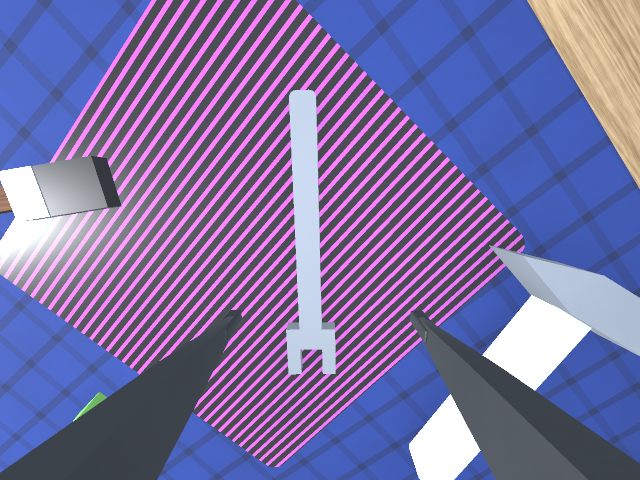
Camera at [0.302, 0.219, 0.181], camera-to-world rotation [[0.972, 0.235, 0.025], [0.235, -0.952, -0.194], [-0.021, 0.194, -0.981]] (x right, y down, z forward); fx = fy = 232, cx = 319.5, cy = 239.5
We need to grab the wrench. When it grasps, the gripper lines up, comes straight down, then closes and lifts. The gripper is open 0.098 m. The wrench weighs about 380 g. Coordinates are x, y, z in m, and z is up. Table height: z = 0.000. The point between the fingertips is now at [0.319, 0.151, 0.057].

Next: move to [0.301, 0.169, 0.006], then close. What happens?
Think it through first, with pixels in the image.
Open fingertips: [246, 256] and [371, 256]
Their height above the table: 0.006 m
Way in: clear.
The fingers overlap it by 0.004 m from their tips.
Width at the pads: 0.017 m
Once gripped, the pads press on it head-on.
Weight: about 380 g
Center of mass: [308, 260], 0.003 m horizontally from the middle of where it's gripped
The pads can hold that.
Answer: It's held firmly, and lifts cleanly.
